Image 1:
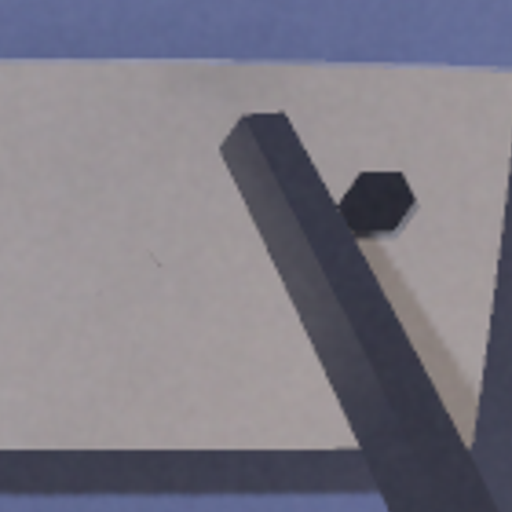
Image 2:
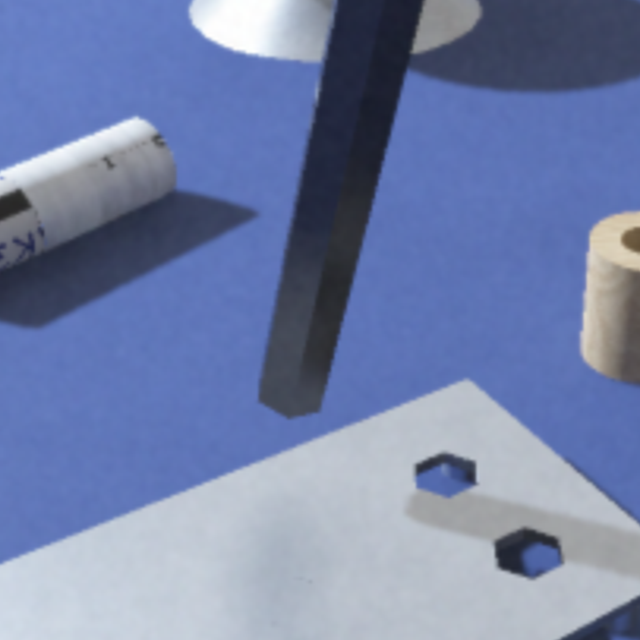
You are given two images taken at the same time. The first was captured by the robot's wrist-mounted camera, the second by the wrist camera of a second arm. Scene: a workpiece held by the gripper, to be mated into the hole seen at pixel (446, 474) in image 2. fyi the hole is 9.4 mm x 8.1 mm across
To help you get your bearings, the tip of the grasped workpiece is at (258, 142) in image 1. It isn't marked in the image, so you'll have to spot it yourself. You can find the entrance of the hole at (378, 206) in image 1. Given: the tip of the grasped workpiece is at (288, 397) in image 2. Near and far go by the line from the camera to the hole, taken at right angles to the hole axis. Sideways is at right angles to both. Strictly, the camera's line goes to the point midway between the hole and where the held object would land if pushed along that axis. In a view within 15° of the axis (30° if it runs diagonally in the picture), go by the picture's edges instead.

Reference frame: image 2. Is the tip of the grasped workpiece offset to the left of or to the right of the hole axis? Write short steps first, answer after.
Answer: Leading end at (288, 397), hole at (446, 474)
Gap along the axis ≈ 11.5 mm
Pushed straight in, it lands at (299, 470)
Its miss has a component of 146.2 px to the left
Scale that way ≈ 7.74 px/mm
Offset = 146.2 / 7.74 = 18.9 mm
Answer: Left
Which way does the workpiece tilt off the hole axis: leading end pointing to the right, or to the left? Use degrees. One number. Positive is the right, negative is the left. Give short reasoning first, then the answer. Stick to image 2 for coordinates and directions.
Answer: Leading end at (288, 397)
30 mm back along its center line: (336, 186)
If it were straight, that would be at (255, 162)
The difference has a component of 79.2 px to the right
At about 9.76 px/mm, that's 79.2 / 9.76 = 8.1 mm
Its rear end leans asin(8.1 / 30) = 16° that way, so its leading end points to the left
Answer: -16
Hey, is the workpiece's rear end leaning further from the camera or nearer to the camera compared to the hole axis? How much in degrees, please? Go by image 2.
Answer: Nearer, 6°
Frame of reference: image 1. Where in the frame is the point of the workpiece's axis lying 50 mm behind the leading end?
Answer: (438, 499)
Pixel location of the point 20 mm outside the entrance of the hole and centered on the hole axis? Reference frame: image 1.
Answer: (414, 284)
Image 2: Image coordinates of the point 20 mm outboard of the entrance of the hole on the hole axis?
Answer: (443, 344)
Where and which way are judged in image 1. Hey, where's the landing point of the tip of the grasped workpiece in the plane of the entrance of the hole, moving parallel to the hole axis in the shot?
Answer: (246, 104)
